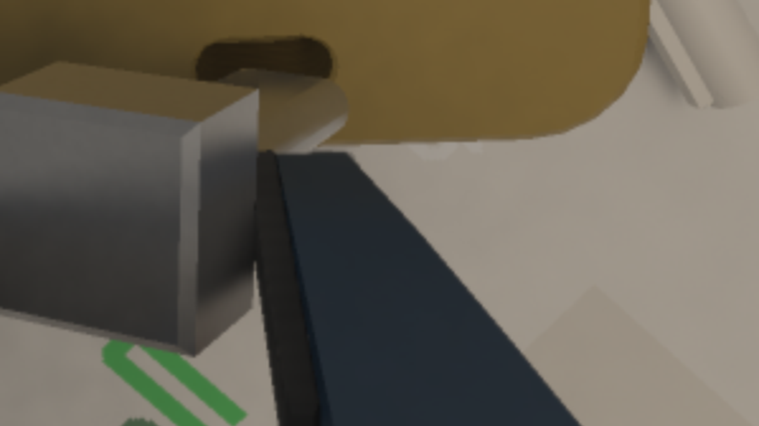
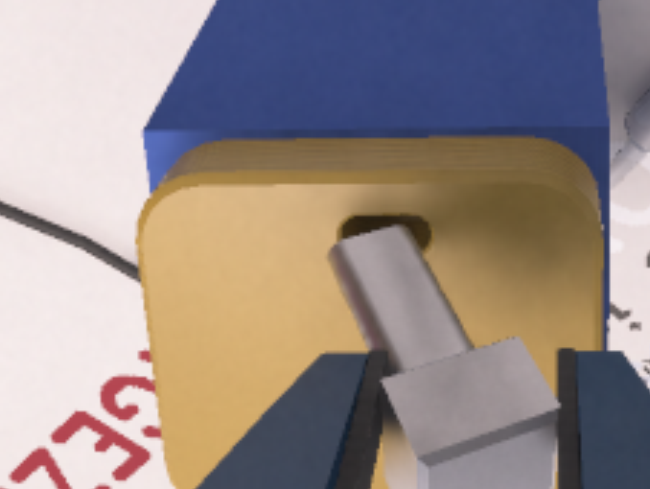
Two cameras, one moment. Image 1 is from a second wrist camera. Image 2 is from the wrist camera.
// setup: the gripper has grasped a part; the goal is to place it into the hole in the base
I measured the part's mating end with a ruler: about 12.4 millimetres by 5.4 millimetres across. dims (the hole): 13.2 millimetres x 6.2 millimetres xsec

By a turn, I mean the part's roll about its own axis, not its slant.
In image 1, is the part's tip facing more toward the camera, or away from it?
away
